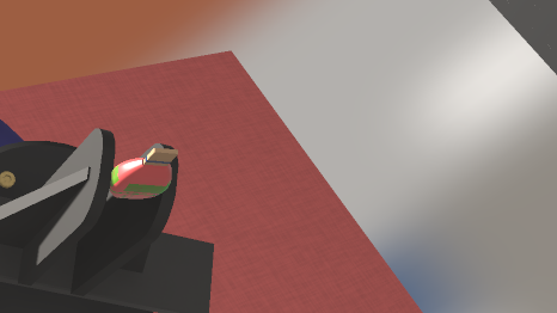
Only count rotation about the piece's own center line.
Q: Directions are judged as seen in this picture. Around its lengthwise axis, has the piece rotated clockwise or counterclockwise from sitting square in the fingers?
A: Counterclockwise
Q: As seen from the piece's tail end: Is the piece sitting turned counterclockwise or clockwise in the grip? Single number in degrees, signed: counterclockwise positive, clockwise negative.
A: -7.4
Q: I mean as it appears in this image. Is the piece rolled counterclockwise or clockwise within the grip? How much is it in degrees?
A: Counterclockwise, 7.4°
